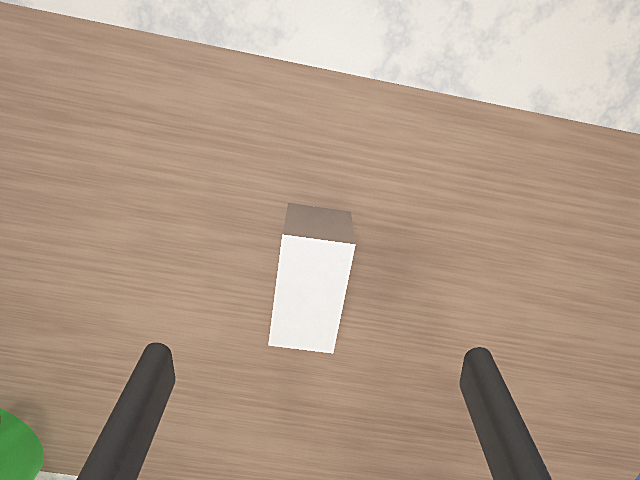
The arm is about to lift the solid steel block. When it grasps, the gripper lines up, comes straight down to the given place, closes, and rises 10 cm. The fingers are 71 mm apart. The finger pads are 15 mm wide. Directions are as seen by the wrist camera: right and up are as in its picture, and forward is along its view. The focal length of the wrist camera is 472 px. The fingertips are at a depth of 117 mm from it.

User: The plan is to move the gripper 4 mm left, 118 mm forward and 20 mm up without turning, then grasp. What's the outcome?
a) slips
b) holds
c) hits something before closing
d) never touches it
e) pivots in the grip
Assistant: b
